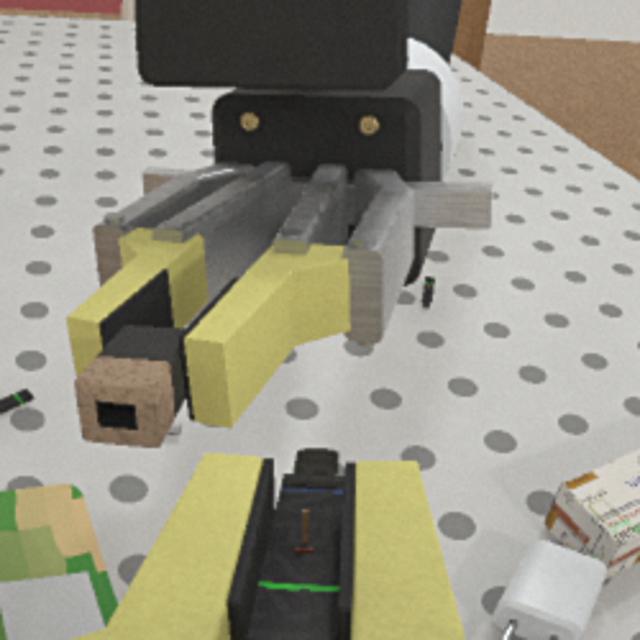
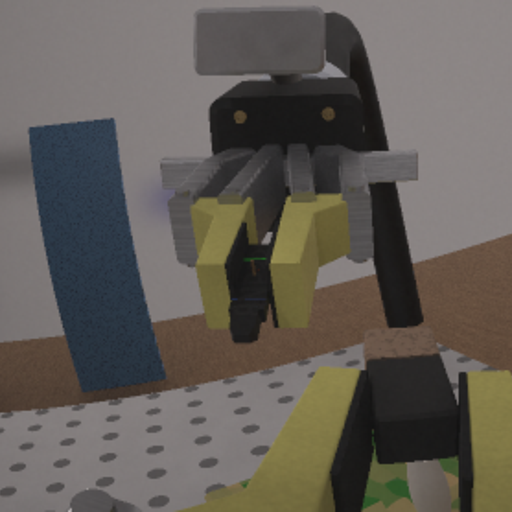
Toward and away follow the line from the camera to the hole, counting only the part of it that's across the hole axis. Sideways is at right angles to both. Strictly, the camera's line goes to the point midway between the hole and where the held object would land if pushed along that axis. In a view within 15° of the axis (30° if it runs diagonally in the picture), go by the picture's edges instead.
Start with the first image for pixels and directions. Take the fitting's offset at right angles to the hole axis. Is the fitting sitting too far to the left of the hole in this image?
No

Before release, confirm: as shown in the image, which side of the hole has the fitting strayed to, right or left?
Right

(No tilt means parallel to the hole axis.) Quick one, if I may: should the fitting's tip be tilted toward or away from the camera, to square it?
Toward

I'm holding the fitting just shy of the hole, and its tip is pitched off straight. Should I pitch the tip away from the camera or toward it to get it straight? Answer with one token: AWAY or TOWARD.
TOWARD
